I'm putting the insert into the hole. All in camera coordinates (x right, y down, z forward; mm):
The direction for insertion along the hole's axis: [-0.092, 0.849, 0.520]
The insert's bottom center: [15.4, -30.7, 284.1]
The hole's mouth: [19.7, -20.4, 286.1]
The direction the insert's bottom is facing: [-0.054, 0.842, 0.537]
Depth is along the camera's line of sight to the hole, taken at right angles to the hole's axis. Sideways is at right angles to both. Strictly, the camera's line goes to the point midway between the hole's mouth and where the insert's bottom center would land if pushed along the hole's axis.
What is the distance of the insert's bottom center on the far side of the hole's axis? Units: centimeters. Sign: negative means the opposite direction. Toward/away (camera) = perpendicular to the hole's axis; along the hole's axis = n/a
+0.31
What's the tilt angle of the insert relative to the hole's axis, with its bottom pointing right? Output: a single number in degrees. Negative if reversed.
+2.0
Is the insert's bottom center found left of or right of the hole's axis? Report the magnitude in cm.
Left, 0.56 cm
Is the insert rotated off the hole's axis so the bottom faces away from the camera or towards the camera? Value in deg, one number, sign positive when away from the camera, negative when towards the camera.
+1.3
